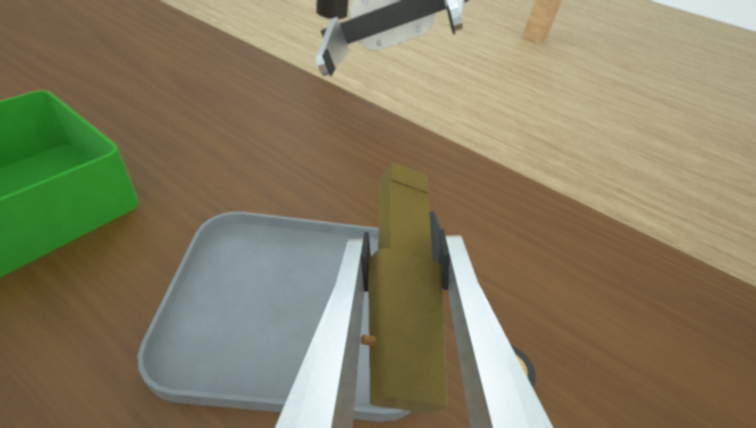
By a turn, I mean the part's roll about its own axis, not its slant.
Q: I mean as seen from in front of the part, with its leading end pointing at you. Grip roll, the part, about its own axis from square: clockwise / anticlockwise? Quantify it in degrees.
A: Anticlockwise, 31°

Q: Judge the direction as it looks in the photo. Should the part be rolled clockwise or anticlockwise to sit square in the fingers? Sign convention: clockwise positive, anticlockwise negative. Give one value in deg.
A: -31

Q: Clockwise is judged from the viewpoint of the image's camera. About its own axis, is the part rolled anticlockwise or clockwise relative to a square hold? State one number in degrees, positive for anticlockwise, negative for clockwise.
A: -31

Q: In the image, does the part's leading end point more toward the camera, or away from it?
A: Away

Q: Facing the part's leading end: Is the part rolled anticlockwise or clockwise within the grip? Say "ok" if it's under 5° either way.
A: Anticlockwise
